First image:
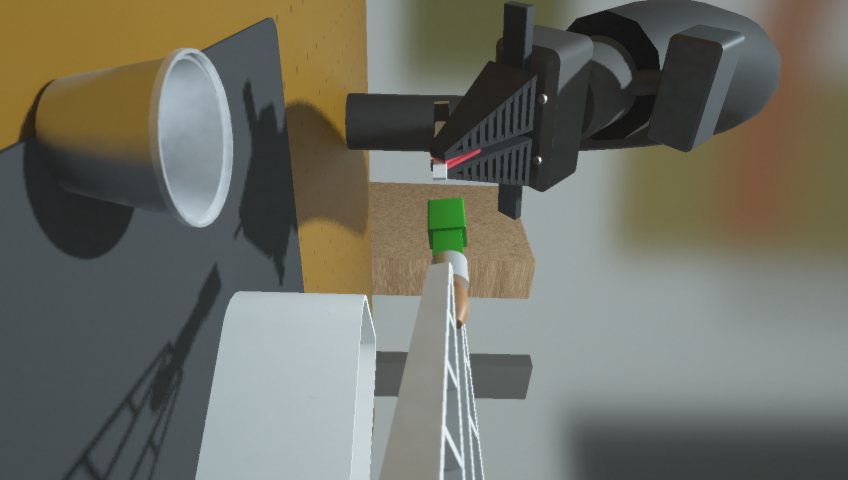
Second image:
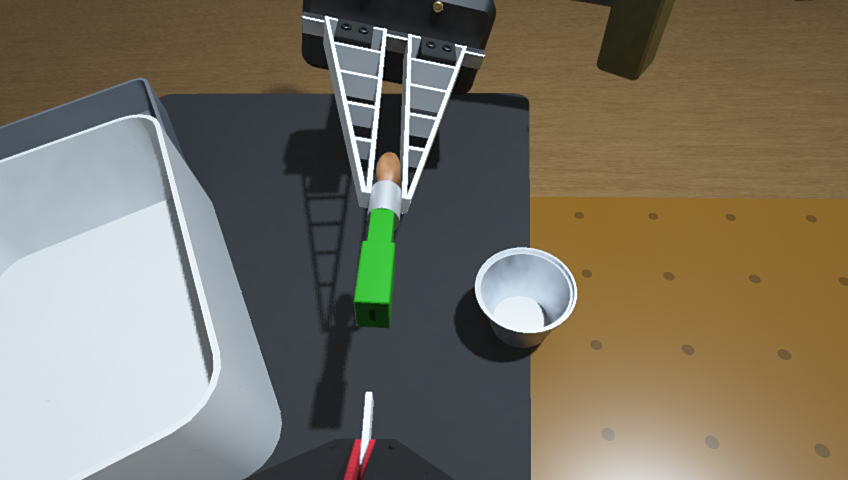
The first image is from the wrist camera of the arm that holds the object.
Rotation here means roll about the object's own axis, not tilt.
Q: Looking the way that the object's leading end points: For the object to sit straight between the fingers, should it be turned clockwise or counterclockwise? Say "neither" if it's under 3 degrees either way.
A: counterclockwise
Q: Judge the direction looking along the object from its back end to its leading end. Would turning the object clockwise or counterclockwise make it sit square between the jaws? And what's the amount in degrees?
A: 10 degrees counterclockwise
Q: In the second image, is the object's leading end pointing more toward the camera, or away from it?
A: toward
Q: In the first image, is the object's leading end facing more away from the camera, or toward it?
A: away
